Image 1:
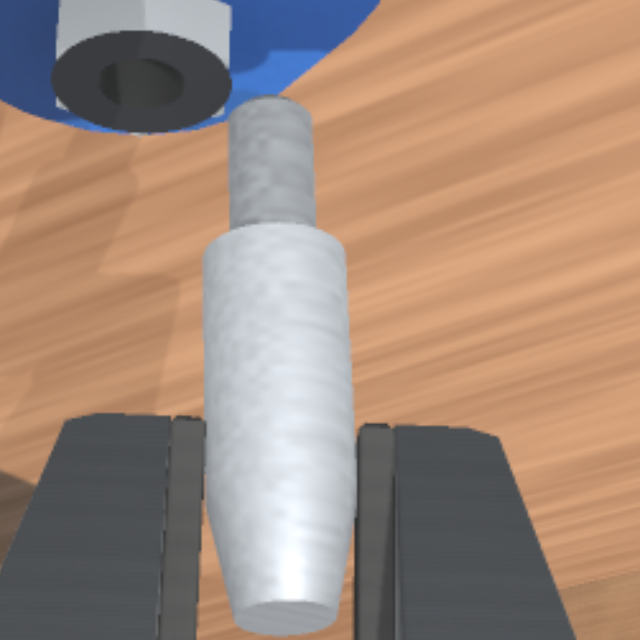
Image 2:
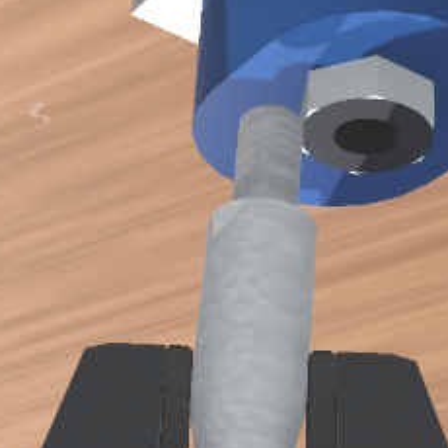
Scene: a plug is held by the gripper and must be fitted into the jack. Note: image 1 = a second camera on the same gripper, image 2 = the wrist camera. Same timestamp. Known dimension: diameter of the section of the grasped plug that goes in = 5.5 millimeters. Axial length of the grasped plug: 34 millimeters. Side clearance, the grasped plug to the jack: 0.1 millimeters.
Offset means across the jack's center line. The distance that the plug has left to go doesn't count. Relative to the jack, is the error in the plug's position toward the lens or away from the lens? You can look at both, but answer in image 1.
Away from the lens
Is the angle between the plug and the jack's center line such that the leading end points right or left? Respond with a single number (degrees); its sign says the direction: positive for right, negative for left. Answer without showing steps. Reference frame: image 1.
-2
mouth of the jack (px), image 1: (141, 83)
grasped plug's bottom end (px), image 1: (269, 110)
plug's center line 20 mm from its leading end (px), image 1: (278, 389)
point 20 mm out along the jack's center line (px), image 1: (127, 363)
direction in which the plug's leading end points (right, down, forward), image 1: [-0.03, -0.83, 0.55]
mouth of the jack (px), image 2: (366, 136)
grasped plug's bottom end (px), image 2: (272, 116)
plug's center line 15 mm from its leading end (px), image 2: (259, 269)
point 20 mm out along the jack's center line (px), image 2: (365, 344)
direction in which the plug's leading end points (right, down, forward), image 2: [0.08, -0.81, 0.58]
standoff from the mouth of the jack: 0.2 mm
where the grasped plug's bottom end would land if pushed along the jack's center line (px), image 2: (272, 114)
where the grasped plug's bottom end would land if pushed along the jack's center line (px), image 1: (269, 108)
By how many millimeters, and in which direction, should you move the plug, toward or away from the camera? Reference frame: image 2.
3.0 mm away from the camera
